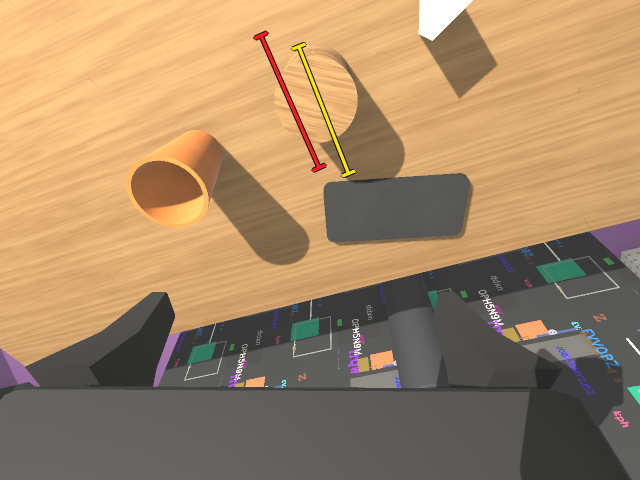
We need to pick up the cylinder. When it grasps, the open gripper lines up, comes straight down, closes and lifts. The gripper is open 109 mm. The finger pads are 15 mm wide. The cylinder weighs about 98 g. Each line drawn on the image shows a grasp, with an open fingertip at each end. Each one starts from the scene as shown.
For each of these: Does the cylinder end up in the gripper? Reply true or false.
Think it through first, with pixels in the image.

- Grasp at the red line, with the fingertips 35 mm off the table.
Open fingertips: (260, 35) and (319, 167)
Way in: clear.
The fingers overlap it by 22 mm from their tips.
Width at the pads: 56 mm
Once gripped, the pads press on it about 20° from head-on.
Weight: about 98 g
Center of mass: (316, 93), 22 mm horizontally from the middle of where it's gripped
The pads can hold that.
Answer: true

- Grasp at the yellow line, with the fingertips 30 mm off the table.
Open fingertips: (298, 46) and (348, 173)
Way in: clear.
The fingers overlap it by 27 mm from their tips.
Width at the pads: 60 mm
Once gripped, the pads press on it head-on.
Weight: about 98 g
Center of mass: (316, 93), 1 mm horizontally from the middle of where it's gripped
The pads can hold that.
Answer: true
